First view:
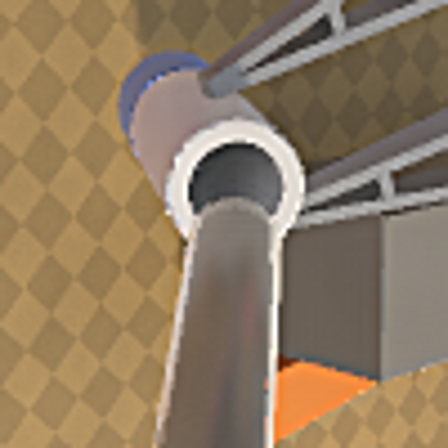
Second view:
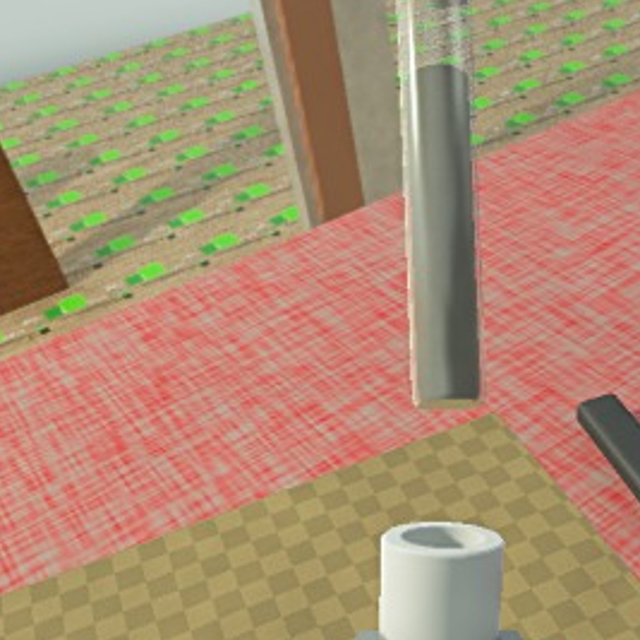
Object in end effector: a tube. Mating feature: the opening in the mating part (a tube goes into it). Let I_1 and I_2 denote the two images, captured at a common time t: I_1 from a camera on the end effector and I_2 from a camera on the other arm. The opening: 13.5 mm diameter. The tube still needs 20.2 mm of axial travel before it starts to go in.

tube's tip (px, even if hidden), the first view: [235, 237]
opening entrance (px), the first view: [236, 189]
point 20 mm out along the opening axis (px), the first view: [265, 227]
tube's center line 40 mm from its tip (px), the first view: [217, 402]
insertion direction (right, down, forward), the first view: [-0.14, -0.36, 0.92]
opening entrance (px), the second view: [443, 536]
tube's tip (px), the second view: [449, 405]
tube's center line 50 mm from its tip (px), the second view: [437, 87]
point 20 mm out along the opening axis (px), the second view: [447, 409]
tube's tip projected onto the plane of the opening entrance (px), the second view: [445, 530]
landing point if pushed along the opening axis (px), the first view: [208, 198]
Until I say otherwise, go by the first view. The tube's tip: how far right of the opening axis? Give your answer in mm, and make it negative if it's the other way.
-3.9
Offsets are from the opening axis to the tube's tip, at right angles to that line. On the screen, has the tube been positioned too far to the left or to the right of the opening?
It has been positioned too far to the left.
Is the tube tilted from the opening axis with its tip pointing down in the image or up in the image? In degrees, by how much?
up, 9°
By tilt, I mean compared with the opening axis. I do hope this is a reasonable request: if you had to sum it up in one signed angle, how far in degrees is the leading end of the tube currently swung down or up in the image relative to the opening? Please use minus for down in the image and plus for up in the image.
+9°
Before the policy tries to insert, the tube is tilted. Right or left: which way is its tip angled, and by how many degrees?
Right, 13 degrees
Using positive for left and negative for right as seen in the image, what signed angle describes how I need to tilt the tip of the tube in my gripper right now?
13°
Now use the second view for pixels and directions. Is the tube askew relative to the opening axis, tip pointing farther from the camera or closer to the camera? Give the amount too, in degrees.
closer, 15°
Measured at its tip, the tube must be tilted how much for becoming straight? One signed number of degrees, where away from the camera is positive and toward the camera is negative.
+15°
